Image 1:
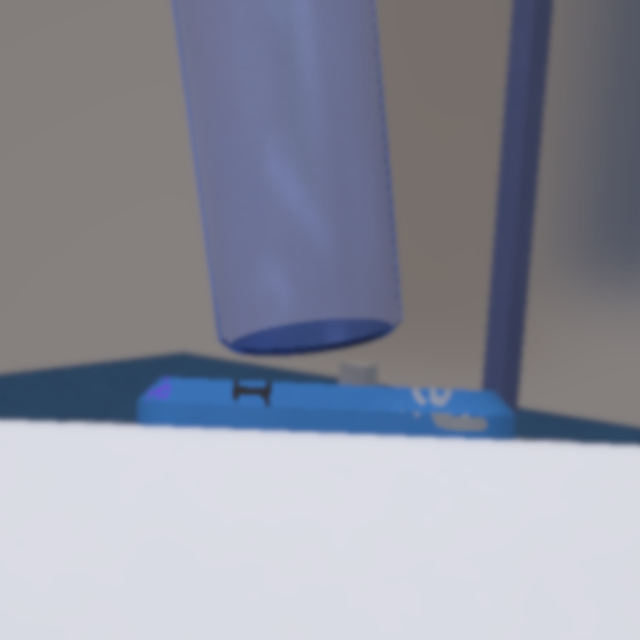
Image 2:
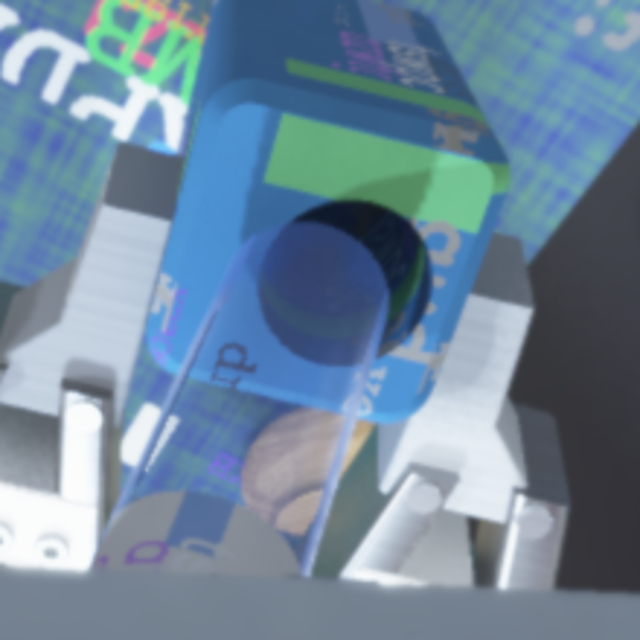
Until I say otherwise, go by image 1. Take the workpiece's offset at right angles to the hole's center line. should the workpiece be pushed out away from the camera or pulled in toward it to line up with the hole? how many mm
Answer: pushed out away from the camera, 0.8 mm
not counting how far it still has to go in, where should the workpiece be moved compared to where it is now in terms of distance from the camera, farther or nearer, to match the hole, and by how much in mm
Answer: farther, 0.8 mm
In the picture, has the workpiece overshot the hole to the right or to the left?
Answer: It has overshot to the left.
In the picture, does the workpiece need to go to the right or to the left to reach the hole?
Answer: It needs to go to the right.
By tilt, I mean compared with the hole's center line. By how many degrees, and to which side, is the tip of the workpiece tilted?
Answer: 9° to the right
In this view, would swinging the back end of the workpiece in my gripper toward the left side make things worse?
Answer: Yes
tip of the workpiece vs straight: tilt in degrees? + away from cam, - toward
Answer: +14°
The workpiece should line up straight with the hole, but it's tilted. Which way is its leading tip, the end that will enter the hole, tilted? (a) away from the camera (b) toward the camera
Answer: a
